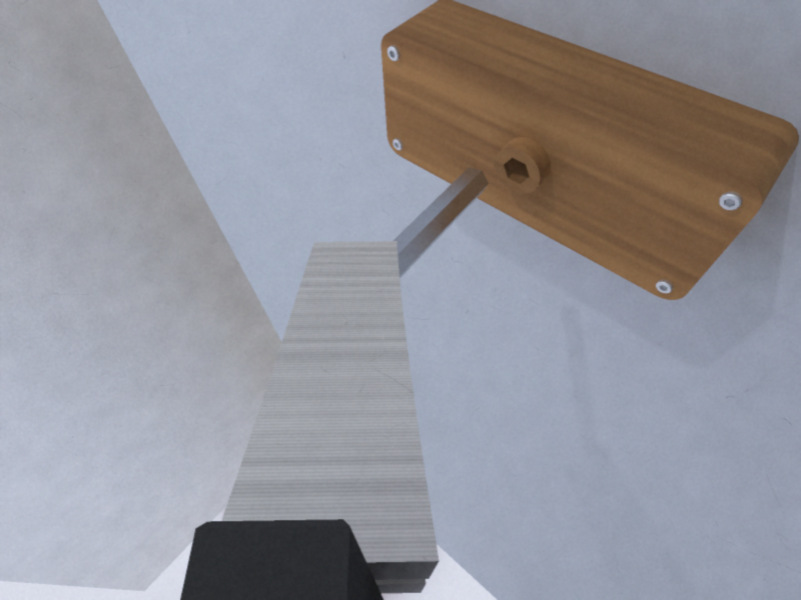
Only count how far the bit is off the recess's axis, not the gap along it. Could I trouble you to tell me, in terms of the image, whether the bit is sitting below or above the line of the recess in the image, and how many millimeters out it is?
Above, 6 mm
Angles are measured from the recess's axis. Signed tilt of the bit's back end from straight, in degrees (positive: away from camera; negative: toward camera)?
-6°
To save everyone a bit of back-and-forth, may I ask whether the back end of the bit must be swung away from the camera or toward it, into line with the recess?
Away
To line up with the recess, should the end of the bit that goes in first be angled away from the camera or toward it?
toward
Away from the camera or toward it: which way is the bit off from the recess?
away
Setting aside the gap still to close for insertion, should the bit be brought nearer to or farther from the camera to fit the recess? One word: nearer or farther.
nearer
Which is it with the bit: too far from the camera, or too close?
Too far from the camera, 3 mm.
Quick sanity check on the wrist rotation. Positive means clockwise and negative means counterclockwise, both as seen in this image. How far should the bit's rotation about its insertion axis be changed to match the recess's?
11°
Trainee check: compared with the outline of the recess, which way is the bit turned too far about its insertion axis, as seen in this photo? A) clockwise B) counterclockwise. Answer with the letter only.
B
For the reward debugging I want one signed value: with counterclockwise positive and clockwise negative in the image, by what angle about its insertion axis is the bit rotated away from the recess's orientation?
11°
